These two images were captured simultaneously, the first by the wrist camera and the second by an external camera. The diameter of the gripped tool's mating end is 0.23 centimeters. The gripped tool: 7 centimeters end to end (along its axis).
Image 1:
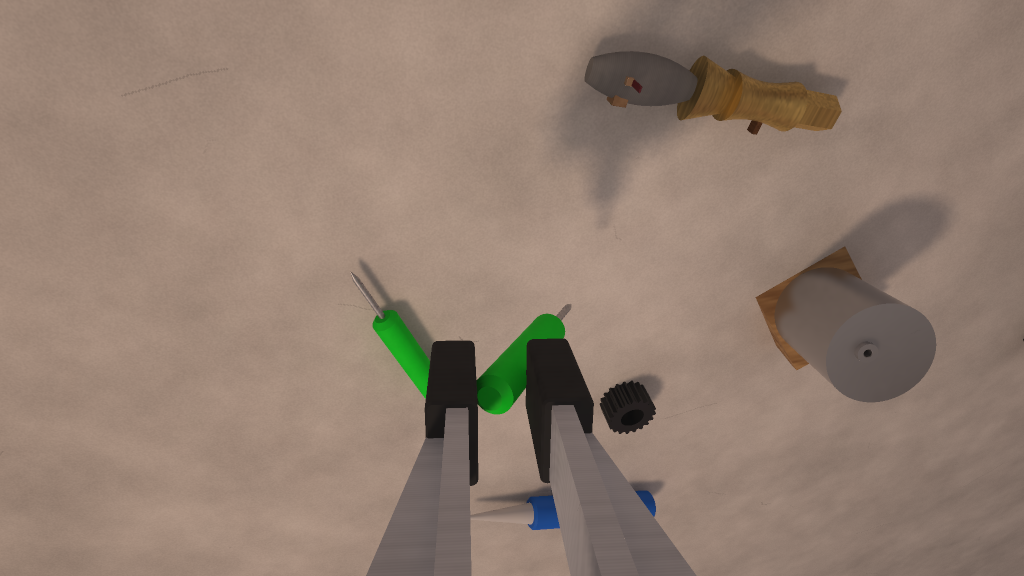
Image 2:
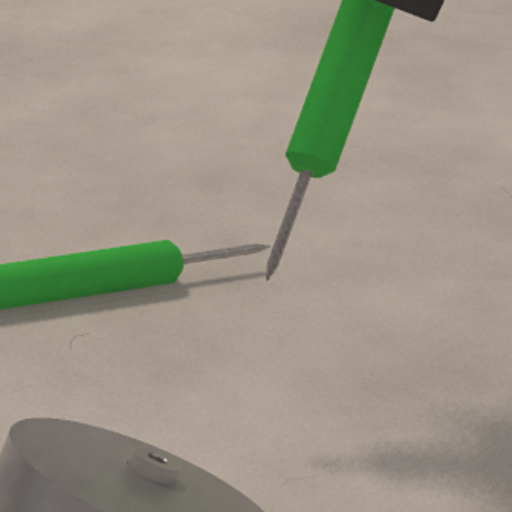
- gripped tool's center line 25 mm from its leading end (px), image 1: (548, 330)
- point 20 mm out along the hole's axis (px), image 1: (901, 378)
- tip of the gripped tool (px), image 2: (266, 281)
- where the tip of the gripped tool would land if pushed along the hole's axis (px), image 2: (243, 334)
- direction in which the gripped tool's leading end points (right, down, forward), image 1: [0.35, -0.29, 0.89]
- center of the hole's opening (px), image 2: (157, 458)
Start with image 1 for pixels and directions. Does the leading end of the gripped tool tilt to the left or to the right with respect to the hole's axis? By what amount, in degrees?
20.1° right
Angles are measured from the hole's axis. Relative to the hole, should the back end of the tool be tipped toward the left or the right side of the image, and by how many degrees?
Toward the right side, 20.1 degrees
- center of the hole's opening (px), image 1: (868, 353)
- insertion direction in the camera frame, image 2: [-0.34, 0.89, 0.29]
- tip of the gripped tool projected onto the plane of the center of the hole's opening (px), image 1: (567, 293)
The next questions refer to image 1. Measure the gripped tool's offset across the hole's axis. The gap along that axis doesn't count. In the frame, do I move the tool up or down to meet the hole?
down
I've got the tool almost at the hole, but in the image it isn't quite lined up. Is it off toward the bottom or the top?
top
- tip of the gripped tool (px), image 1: (570, 304)
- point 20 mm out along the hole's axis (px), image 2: (214, 325)
